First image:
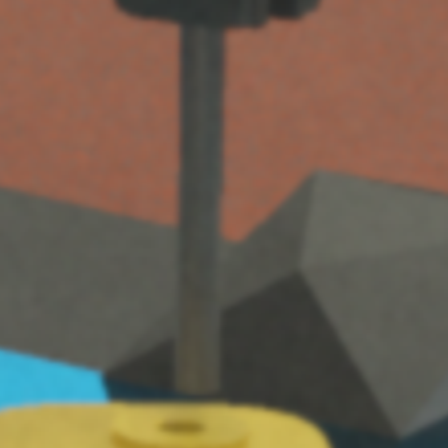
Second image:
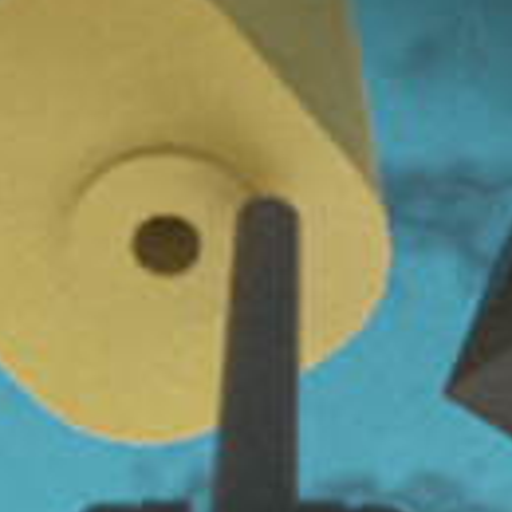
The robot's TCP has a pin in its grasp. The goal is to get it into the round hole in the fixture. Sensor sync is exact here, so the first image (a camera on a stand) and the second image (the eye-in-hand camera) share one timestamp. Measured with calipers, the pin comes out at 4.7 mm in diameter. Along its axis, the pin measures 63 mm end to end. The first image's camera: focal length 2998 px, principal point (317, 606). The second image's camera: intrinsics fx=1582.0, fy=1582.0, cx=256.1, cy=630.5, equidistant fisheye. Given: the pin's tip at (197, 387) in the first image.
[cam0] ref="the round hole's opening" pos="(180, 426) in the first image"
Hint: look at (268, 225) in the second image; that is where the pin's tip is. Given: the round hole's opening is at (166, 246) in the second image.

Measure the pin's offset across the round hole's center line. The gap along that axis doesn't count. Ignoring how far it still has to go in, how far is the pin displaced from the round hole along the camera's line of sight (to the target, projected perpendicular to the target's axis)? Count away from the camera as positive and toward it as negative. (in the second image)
-3.1 mm

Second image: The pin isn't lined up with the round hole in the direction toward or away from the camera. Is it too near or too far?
Too near

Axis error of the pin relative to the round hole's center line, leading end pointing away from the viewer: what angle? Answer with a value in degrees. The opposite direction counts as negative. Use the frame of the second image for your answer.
1

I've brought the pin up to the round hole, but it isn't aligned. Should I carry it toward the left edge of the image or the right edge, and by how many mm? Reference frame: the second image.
The left edge, 7.1 mm

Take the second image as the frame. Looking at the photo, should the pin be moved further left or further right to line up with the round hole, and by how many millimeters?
Further left, 7.1 mm

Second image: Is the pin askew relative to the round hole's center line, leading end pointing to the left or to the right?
right

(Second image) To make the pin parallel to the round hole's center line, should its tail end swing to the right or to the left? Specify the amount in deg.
2° right

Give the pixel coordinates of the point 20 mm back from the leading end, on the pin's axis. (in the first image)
(200, 205)

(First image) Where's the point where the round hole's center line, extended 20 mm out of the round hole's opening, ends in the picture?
(188, 239)

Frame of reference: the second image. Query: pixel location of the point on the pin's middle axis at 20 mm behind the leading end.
(260, 374)

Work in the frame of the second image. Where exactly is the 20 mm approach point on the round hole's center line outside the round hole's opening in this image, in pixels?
(151, 397)

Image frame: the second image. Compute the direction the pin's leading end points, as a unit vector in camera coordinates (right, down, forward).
[0.03, -0.66, 0.75]

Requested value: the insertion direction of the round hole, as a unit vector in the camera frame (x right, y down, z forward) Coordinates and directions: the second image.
[0.00, -0.67, 0.75]

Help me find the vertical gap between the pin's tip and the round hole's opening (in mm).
2.0

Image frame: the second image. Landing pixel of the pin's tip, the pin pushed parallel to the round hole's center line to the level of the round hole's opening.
(268, 212)

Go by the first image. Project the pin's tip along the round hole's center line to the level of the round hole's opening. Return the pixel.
(196, 406)

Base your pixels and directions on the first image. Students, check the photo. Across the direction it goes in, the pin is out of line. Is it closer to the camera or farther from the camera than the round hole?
Farther

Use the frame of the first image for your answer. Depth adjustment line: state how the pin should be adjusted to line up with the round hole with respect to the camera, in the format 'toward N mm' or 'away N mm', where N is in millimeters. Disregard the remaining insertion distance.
toward 7.6 mm
